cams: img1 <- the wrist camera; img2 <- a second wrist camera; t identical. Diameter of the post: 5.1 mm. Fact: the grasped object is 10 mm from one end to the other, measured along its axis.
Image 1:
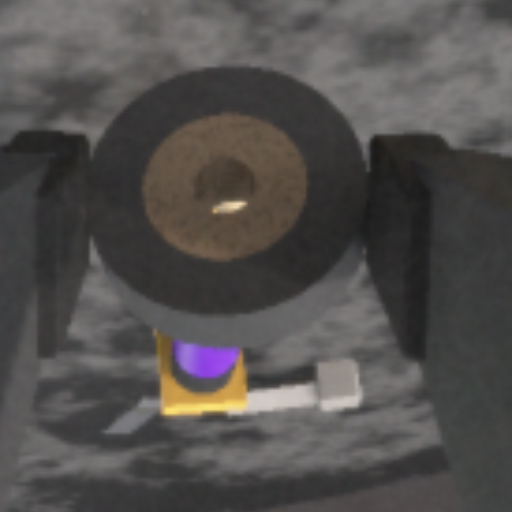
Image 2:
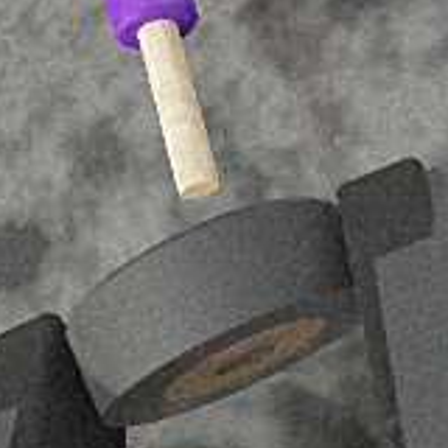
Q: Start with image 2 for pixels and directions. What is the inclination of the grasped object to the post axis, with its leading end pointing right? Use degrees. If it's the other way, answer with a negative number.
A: -10.1
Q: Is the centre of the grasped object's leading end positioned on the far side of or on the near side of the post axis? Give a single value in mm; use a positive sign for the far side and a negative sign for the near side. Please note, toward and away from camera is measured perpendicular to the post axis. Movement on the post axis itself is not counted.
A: -13
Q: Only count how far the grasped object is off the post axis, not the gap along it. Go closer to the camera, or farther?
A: Farther.
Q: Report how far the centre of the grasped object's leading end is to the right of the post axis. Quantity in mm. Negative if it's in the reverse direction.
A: -2
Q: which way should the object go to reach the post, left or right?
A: right
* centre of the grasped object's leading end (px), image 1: (233, 226)
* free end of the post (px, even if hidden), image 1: (239, 178)
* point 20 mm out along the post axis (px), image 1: (254, 103)
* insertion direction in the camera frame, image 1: [-0.06, 0.61, 0.79]
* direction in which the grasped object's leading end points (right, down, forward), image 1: [0.12, 0.63, 0.77]
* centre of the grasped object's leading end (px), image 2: (203, 272)
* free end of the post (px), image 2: (199, 190)
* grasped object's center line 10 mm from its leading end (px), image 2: (243, 356)
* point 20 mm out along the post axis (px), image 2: (241, 347)
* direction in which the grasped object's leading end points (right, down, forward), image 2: [-0.41, -0.89, 0.20]
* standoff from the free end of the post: 14 mm
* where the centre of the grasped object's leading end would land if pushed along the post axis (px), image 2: (172, 154)
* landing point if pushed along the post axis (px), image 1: (224, 271)
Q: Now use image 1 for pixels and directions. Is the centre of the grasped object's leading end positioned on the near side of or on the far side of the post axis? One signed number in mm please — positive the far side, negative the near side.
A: -13
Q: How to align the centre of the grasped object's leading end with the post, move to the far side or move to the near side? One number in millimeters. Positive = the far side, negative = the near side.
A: +13
